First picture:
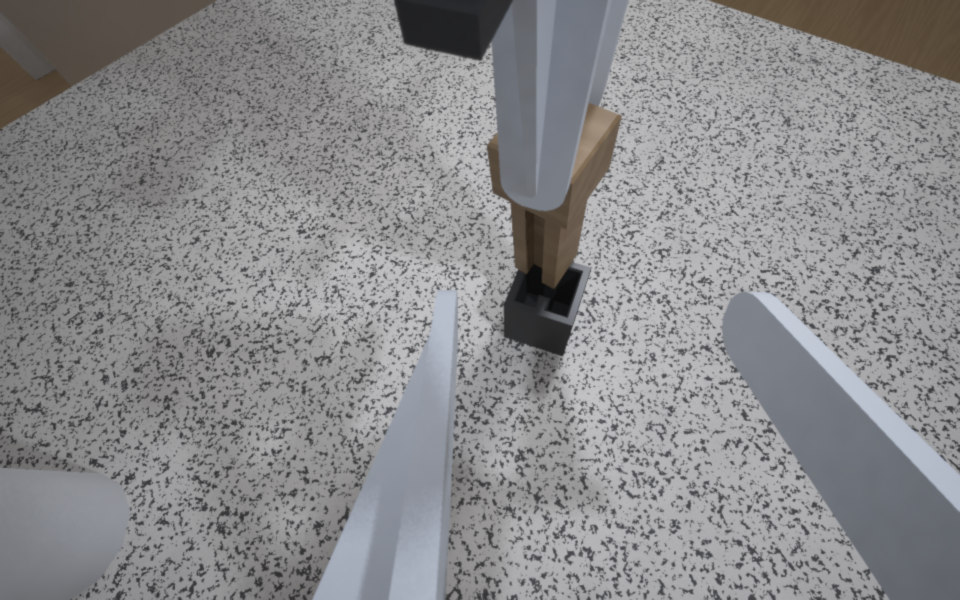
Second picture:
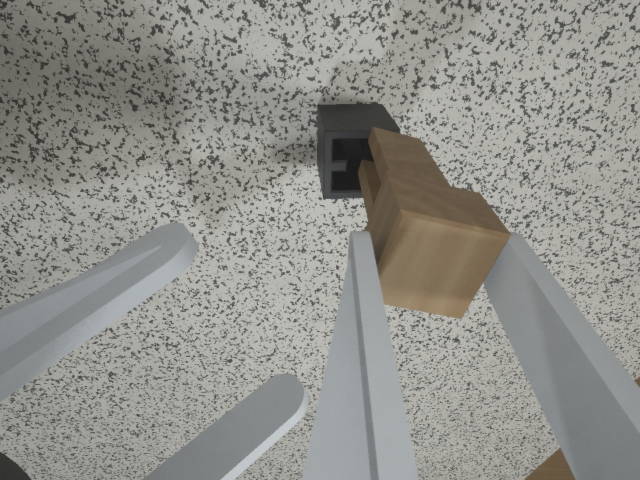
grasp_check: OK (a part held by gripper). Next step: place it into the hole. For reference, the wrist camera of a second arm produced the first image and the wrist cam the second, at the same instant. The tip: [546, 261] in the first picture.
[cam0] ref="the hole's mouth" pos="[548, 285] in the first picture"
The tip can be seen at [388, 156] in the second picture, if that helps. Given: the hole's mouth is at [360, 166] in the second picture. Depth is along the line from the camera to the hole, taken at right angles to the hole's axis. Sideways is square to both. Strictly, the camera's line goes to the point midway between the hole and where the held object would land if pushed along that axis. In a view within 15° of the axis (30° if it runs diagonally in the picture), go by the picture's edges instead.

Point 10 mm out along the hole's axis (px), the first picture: [550, 275]
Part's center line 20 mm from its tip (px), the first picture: [547, 239]
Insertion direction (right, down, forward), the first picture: [0.05, 0.46, 0.89]
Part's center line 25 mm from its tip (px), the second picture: [397, 178]
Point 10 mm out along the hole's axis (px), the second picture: [364, 175]
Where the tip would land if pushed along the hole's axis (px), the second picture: [387, 155]
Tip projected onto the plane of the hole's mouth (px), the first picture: [545, 262]
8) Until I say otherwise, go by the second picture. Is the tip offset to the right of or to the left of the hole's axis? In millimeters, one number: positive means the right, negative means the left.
13.4
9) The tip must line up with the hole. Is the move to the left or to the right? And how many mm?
13.4 mm left
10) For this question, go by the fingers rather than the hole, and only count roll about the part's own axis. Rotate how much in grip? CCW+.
+13°
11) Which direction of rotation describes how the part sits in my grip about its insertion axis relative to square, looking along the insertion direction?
Clockwise
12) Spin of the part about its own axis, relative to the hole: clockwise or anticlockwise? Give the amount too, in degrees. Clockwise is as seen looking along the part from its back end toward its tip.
14° clockwise
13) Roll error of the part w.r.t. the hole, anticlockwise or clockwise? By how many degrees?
14° clockwise
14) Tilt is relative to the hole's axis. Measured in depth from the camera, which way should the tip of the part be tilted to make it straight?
Toward the camera
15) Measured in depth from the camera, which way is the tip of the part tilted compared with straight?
Away from the camera
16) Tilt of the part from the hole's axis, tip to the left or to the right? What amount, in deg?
3° right
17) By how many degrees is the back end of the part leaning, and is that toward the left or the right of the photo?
3°, toward the left.
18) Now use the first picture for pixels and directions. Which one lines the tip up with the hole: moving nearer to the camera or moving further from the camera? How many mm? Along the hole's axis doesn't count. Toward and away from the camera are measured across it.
13.1 mm nearer
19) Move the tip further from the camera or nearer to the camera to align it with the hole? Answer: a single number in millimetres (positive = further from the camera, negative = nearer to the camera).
-13.1
